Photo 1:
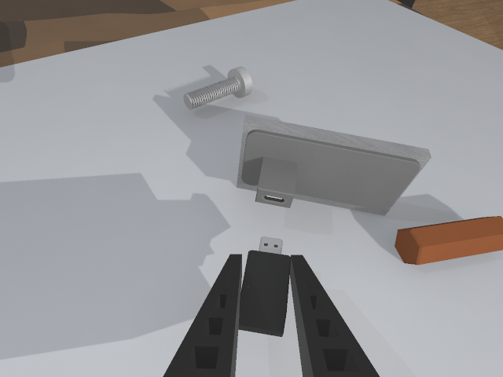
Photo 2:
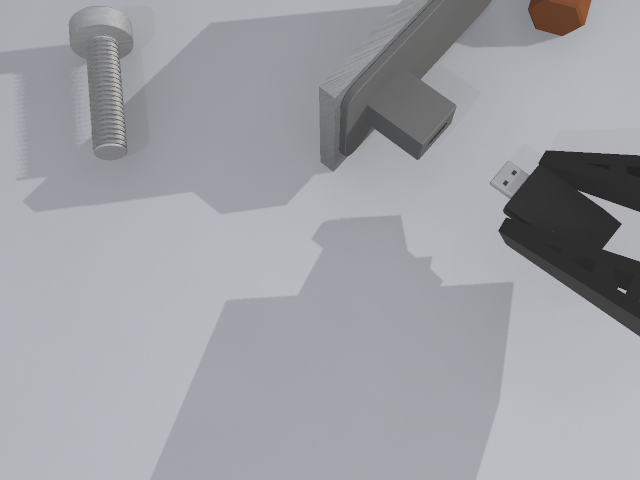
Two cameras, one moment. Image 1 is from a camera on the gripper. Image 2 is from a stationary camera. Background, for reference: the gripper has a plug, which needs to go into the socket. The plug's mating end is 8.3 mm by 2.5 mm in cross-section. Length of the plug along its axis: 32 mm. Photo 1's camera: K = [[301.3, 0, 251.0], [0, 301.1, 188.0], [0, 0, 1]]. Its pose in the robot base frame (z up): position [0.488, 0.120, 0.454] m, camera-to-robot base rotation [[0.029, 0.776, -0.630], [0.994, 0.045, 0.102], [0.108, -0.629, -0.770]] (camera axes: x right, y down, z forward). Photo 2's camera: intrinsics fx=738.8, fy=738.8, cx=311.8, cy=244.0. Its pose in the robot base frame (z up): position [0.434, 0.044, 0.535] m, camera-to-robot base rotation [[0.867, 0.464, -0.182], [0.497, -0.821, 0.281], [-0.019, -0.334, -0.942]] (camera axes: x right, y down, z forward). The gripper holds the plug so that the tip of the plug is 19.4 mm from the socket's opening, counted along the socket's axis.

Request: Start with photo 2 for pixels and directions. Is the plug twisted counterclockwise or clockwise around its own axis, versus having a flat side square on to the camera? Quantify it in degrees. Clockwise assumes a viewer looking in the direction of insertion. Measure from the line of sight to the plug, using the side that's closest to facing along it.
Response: Clockwise, 22°
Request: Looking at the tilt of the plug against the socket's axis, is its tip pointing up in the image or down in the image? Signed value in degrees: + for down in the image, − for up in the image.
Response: 0
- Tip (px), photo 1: (271, 239)
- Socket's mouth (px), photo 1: (274, 198)
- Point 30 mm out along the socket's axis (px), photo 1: (265, 264)
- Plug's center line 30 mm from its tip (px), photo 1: (260, 322)
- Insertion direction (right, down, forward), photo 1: [0.16, -0.75, 0.64]
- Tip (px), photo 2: (498, 172)
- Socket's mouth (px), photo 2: (437, 133)
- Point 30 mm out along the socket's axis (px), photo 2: (529, 199)
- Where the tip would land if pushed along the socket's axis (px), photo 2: (440, 130)
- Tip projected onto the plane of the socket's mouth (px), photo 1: (277, 199)
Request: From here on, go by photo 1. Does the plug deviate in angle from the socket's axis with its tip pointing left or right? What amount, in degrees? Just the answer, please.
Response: 0°
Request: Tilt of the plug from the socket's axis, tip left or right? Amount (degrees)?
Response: 0°
